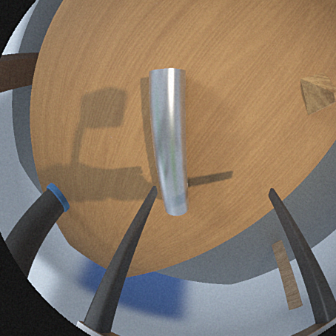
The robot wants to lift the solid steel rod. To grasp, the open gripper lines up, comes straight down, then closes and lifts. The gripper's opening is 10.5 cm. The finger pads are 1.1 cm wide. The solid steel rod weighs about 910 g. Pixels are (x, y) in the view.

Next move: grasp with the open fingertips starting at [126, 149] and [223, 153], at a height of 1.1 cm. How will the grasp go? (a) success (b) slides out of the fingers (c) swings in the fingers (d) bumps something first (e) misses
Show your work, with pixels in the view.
Way in: clear.
The fingers overlap it by 2.0 cm from their tips.
Width at the pads: 3.1 cm
Once gripped, the pads press on it head-on.
Weight: about 910 g
Center of mass: [170, 152], 0.1 cm horizontally from the middle of where it's gripped
The pads can hold that.
Answer: a
